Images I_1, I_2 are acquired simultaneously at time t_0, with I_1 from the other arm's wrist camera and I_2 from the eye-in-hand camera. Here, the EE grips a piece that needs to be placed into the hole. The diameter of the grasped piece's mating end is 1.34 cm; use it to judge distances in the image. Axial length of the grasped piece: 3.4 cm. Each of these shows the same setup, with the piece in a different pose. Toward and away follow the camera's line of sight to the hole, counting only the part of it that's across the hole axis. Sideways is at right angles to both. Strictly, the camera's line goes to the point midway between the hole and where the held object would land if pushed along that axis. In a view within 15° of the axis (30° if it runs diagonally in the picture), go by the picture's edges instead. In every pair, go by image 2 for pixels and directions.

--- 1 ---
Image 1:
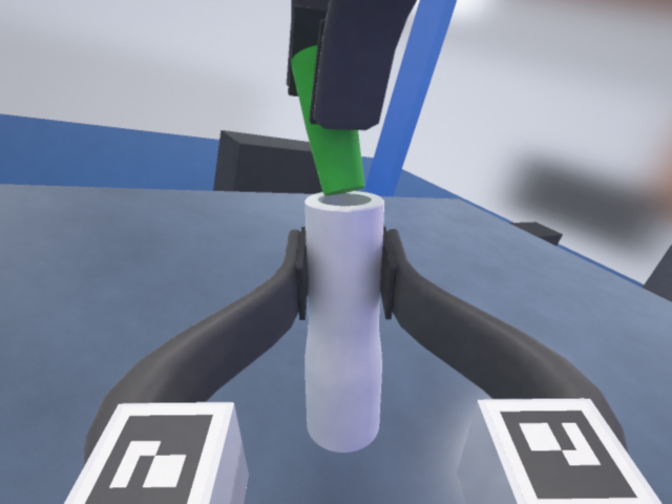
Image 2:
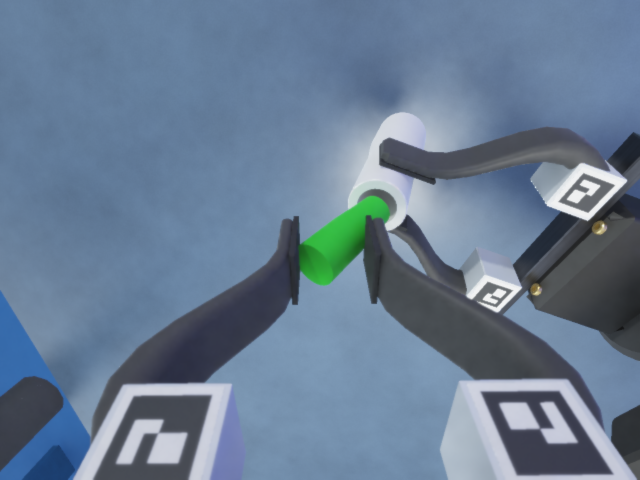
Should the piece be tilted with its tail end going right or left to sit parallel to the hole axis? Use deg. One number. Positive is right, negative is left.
+20
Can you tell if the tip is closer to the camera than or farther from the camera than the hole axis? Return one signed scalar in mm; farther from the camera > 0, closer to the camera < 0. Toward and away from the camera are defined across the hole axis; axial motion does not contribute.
0
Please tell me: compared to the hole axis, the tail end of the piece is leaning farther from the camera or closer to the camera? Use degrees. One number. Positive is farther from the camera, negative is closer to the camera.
+9
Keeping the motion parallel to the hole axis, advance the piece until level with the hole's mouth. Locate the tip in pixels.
(376, 207)

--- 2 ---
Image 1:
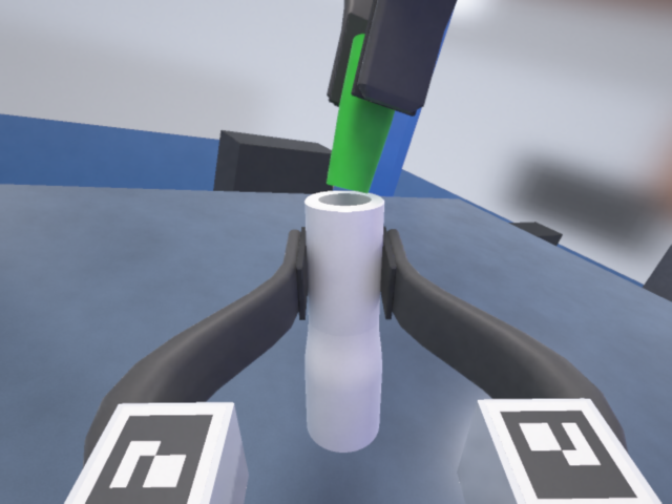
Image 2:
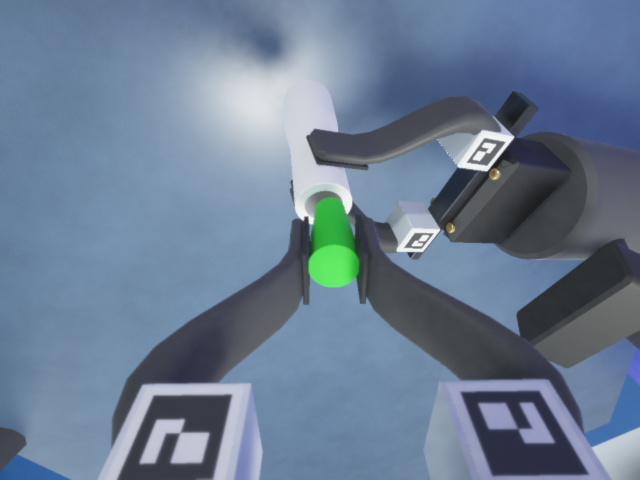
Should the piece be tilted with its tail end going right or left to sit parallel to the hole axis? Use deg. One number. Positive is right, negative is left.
+3
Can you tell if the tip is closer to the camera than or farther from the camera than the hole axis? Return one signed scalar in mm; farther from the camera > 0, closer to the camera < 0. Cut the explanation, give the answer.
0
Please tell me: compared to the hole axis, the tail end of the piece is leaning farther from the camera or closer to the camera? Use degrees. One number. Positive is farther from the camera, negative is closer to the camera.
-17
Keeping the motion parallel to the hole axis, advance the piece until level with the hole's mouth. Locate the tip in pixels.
(329, 205)

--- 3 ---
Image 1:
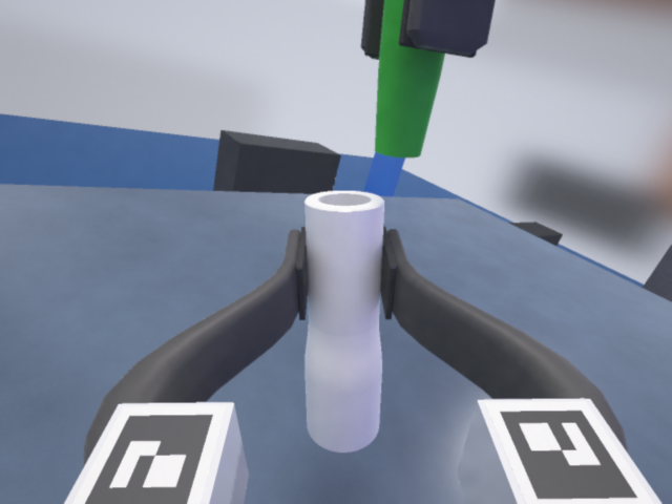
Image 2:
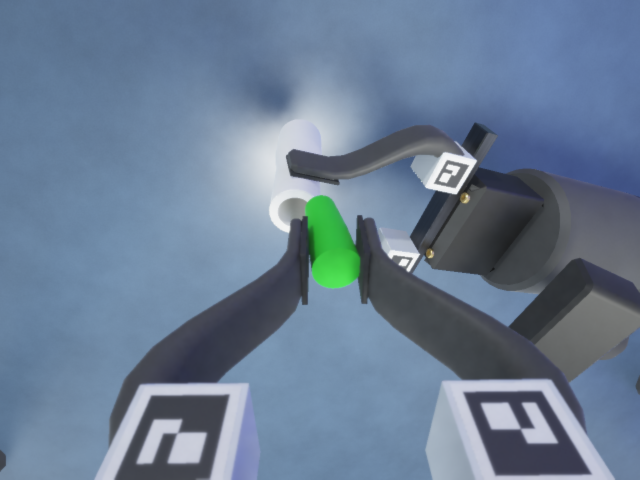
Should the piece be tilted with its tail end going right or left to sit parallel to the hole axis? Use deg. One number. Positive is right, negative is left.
-7
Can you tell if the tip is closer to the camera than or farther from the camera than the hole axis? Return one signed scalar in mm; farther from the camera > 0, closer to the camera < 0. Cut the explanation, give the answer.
-10
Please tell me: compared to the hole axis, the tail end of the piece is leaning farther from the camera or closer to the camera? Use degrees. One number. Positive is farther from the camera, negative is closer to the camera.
-3
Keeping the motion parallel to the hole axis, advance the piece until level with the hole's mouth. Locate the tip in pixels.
(319, 191)

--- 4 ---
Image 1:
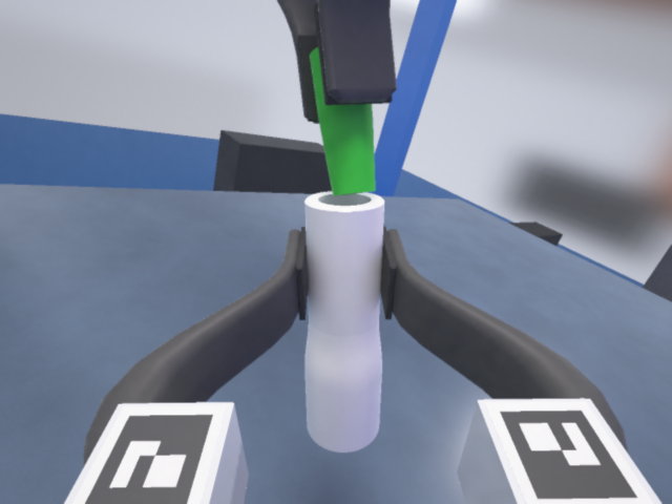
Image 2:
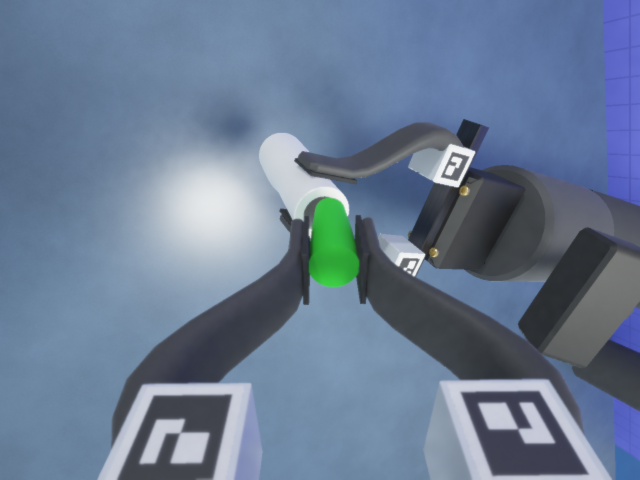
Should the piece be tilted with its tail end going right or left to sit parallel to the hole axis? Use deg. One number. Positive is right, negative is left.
+14
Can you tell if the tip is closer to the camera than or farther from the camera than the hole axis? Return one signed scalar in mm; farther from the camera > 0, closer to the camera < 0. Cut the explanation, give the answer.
0
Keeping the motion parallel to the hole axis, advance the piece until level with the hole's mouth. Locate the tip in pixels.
(328, 209)

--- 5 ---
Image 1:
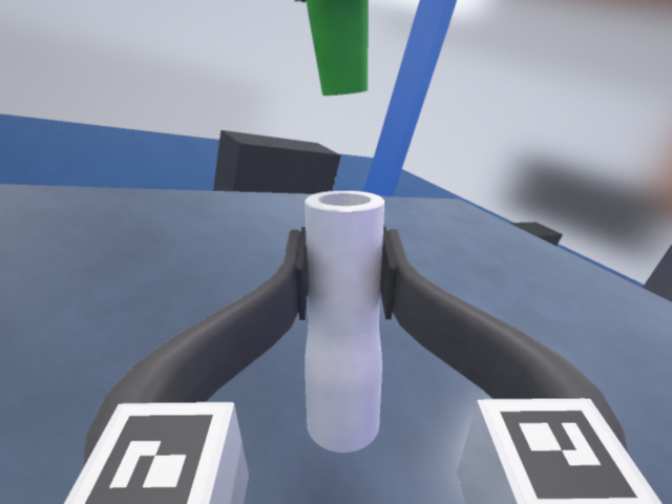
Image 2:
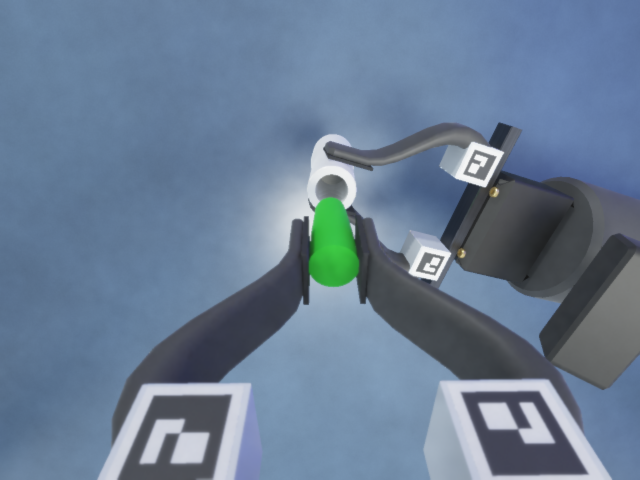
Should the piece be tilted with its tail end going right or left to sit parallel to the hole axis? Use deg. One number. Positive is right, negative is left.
-3
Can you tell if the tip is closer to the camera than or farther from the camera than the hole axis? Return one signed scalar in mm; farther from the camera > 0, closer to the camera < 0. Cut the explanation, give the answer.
0
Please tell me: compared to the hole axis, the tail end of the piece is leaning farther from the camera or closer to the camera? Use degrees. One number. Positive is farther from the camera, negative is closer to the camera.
+7
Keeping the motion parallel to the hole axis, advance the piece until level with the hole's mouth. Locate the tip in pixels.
(331, 190)

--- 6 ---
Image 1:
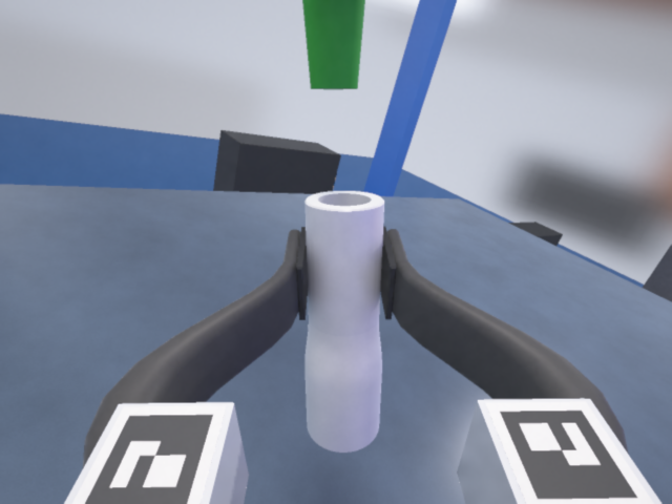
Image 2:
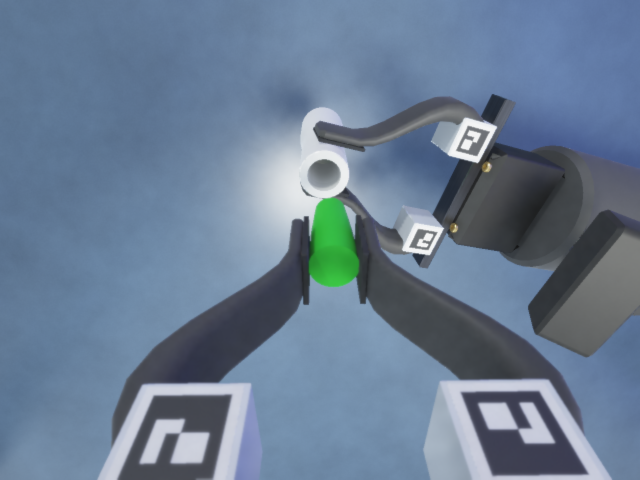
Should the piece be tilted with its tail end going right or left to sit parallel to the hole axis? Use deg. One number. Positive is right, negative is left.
0
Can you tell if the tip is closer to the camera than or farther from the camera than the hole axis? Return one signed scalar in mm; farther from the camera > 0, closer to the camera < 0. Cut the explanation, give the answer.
+3
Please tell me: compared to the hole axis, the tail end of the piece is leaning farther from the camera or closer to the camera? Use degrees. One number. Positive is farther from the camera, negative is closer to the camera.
0
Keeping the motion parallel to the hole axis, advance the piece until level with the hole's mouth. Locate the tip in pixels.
(328, 182)
